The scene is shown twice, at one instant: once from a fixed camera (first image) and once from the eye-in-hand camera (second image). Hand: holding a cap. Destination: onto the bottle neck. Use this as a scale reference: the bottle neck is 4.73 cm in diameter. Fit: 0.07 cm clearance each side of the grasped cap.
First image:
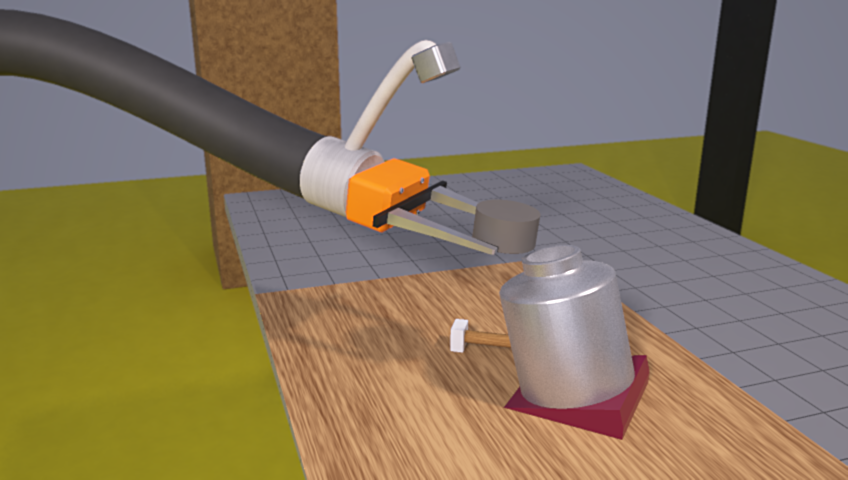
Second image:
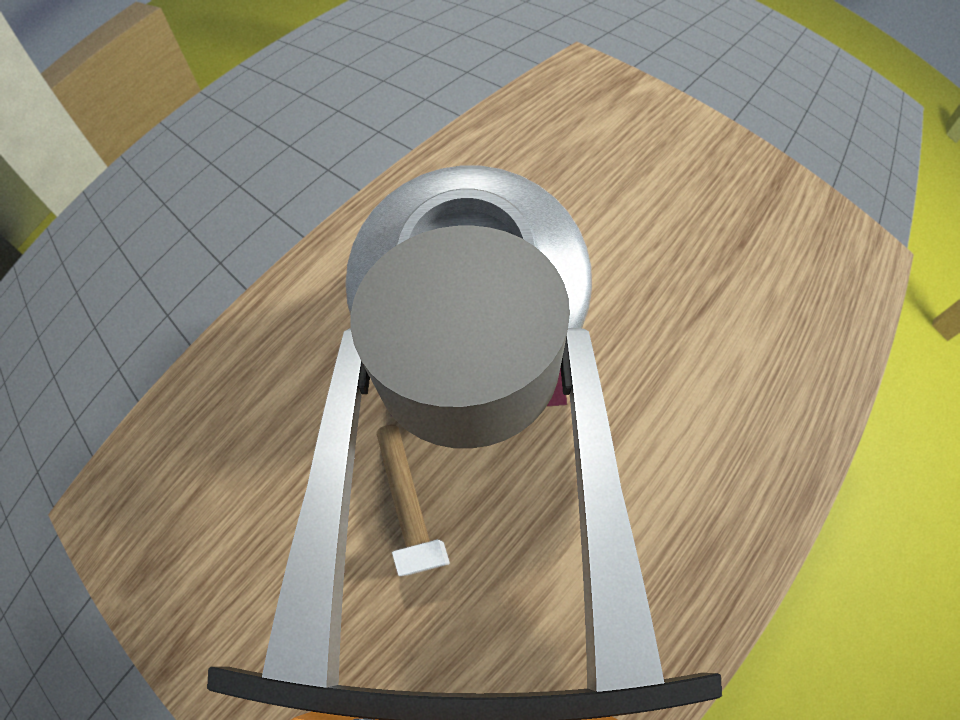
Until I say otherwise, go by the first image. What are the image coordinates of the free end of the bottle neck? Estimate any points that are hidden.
[550, 253]

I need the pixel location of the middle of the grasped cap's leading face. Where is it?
[503, 241]

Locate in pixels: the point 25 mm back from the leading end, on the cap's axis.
[507, 212]

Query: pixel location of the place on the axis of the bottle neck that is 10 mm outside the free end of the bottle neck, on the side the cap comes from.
[548, 242]

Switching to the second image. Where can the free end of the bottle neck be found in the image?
[465, 250]

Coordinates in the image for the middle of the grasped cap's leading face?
[466, 361]

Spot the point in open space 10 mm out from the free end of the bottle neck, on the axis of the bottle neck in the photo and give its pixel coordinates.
[464, 238]

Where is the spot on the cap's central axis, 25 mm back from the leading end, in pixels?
[459, 310]

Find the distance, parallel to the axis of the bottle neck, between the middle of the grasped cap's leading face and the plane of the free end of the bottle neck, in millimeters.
13.9 mm

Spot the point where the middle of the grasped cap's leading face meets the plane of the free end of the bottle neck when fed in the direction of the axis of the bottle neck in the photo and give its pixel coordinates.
[468, 367]

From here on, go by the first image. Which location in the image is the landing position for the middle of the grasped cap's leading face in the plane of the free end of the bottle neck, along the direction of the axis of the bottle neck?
[507, 257]

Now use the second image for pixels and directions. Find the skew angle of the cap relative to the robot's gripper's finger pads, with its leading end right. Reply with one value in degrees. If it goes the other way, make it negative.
2.7

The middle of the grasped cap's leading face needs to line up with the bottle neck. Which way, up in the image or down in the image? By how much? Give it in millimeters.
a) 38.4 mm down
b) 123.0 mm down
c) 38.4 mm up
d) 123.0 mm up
c

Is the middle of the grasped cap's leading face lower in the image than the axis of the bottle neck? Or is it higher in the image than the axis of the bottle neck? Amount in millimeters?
lower, 38.4 mm

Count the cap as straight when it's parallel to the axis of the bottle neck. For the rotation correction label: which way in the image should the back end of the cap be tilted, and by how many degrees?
Right, 2.2°

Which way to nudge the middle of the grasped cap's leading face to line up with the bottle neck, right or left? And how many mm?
left, 1.1 mm

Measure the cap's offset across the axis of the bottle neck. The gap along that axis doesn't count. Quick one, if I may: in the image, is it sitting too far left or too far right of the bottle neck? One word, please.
right

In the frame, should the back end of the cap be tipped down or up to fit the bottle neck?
down

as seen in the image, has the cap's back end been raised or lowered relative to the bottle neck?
it's been raised.
